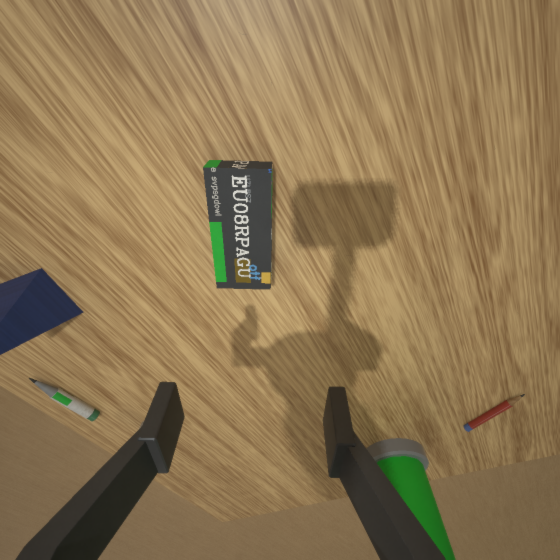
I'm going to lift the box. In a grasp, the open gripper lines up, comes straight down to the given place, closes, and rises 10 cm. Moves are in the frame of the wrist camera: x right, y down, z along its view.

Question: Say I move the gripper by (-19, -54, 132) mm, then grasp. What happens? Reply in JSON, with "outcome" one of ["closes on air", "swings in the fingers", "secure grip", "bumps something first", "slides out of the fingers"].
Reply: {"outcome": "secure grip"}

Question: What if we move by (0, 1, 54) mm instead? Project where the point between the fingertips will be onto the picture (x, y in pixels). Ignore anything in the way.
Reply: (260, 369)

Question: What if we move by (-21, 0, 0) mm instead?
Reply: (205, 402)

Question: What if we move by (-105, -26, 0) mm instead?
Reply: (15, 343)

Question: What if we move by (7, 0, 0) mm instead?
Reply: (268, 402)

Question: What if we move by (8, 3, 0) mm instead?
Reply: (272, 409)

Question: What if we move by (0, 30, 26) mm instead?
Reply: (257, 439)

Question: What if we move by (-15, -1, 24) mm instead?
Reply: (228, 381)

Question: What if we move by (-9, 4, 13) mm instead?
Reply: (237, 400)
